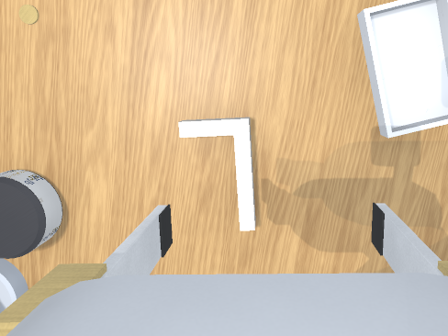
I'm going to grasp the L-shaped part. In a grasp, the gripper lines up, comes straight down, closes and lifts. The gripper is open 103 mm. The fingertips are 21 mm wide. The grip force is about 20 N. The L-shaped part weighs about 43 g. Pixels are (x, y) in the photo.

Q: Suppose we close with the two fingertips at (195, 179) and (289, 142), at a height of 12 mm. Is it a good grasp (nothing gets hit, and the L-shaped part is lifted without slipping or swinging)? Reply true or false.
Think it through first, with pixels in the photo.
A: Way in: clear.
The fingers overlap it by 6 mm from their tips.
Width at the pads: 22 mm
Once gripped, the pads press on it head-on.
Weight: about 43 g
Center of mass: (233, 159), 11 mm horizontally from the middle of where it's gripped
The pads can hold that.
Answer: true
